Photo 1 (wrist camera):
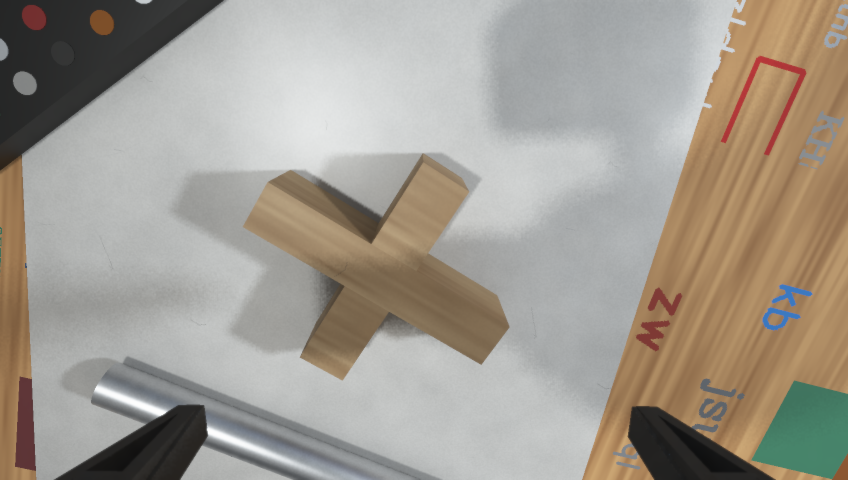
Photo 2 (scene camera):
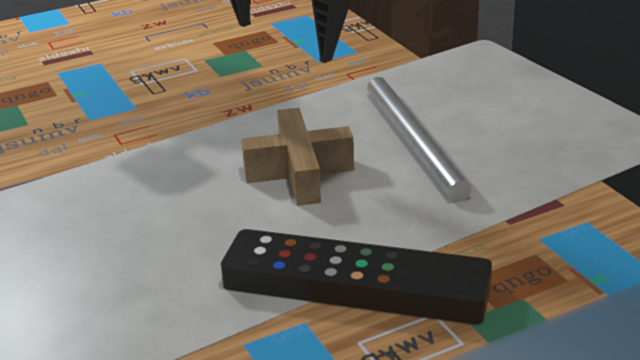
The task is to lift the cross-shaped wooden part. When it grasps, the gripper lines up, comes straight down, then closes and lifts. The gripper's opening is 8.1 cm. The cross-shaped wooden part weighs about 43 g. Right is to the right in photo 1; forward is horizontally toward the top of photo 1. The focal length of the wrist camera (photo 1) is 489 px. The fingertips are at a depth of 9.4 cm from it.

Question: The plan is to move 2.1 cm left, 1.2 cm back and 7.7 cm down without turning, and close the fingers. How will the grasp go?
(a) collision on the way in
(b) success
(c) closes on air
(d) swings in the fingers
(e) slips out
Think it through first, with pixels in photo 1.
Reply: Open fingertips: (243, 311) and (476, 312)
Their height above the table: 2.0 cm
Way in: a finger hits the cross-shaped wooden part at (481, 313).
Answer: a
